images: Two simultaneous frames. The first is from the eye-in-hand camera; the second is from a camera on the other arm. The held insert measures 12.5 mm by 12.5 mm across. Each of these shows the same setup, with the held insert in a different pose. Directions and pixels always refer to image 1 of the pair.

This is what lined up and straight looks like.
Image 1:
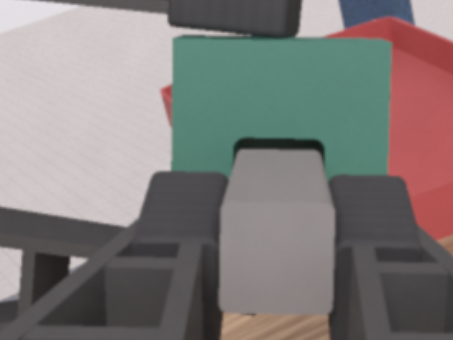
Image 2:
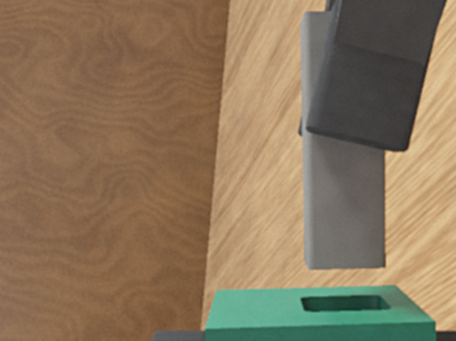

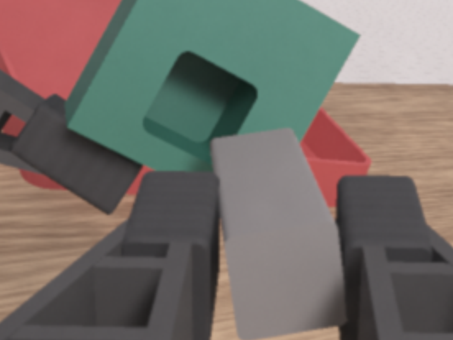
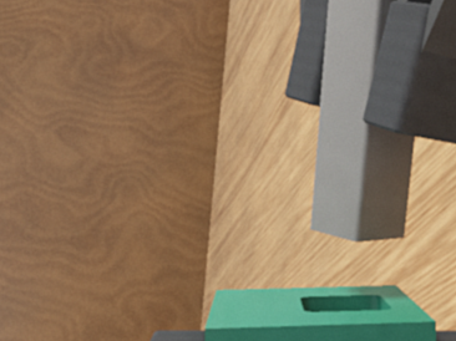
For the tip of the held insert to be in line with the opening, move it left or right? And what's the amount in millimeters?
6.5 mm left
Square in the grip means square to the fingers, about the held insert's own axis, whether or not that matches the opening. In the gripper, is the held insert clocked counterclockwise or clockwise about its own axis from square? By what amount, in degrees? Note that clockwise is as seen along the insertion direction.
8 deg counterclockwise

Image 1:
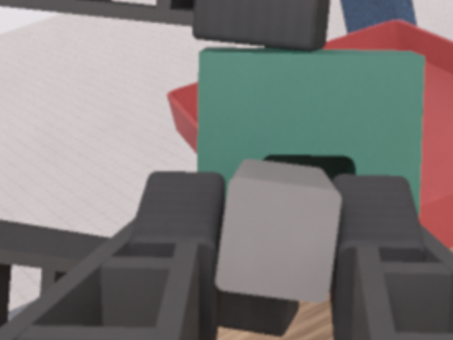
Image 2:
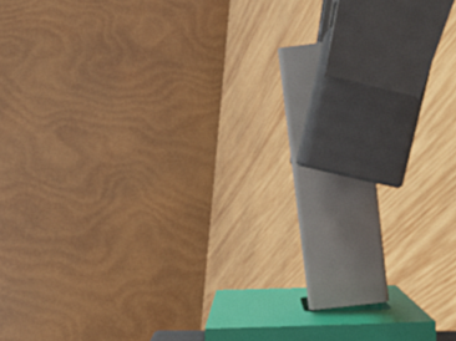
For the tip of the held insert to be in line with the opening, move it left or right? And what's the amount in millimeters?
4.4 mm right
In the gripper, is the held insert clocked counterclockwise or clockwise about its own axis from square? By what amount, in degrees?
6 deg clockwise

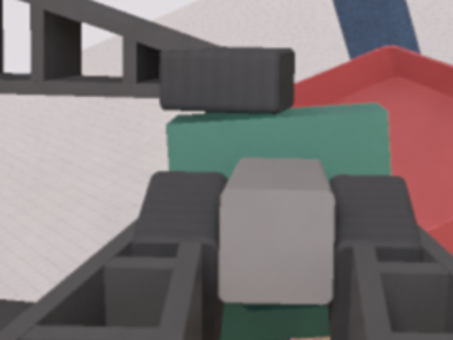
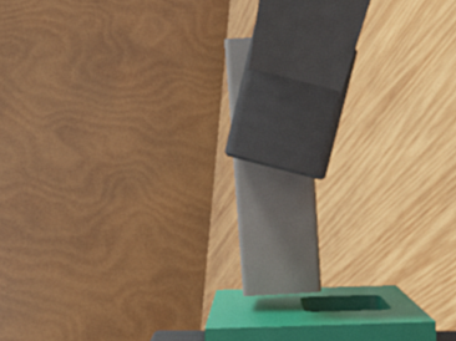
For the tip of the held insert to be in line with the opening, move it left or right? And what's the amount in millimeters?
0.8 mm right
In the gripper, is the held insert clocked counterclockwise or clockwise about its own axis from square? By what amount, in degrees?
0 deg

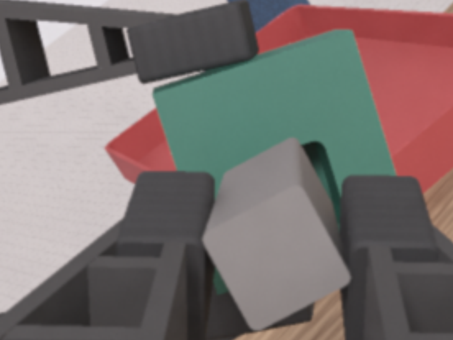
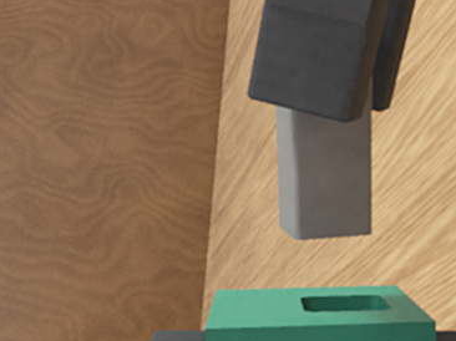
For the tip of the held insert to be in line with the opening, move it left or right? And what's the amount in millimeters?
3.8 mm right
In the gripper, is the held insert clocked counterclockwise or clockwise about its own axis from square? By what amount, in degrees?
29 deg counterclockwise

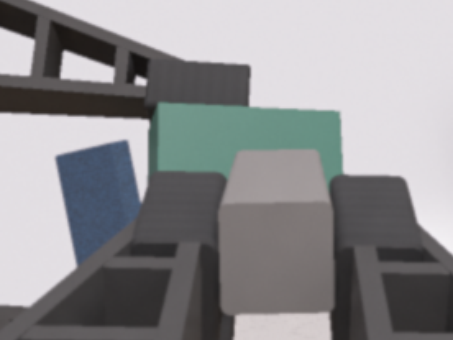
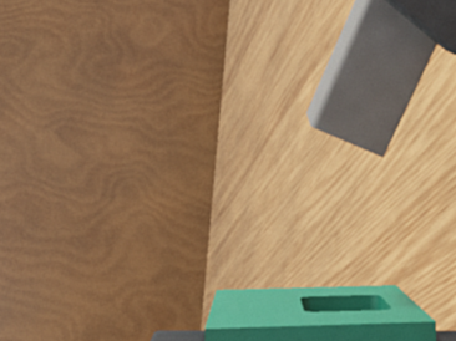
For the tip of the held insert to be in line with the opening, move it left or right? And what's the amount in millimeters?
1.9 mm right
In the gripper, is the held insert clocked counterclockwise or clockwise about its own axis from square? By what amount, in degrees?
2 deg counterclockwise
